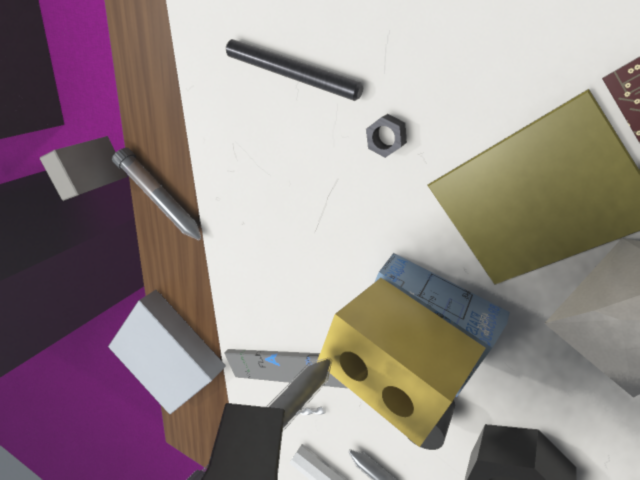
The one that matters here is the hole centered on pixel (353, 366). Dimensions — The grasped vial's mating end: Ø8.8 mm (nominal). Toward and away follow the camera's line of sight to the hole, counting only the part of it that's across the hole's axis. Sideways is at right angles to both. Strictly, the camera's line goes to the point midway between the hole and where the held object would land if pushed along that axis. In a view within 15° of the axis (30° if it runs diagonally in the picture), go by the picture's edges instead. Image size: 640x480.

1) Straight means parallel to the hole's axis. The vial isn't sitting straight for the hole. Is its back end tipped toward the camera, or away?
Toward
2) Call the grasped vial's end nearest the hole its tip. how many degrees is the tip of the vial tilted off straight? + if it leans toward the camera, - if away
-2.8°
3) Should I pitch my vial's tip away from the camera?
No.
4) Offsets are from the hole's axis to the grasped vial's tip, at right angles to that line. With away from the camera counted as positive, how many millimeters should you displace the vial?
-4.6 mm
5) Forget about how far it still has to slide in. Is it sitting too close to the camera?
No
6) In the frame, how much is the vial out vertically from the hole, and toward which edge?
7.2 mm, toward the top edge
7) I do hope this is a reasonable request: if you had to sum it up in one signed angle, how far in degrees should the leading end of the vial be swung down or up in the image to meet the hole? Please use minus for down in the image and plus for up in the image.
-3.4°
